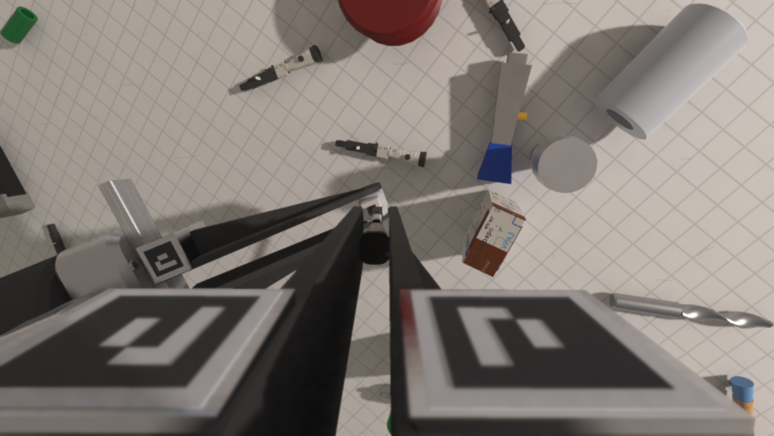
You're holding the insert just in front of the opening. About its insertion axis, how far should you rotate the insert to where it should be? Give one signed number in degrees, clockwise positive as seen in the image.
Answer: -22°
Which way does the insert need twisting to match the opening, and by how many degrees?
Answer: Counterclockwise, 22°
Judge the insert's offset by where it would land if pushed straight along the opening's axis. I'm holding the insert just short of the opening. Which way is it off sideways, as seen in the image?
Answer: Right.
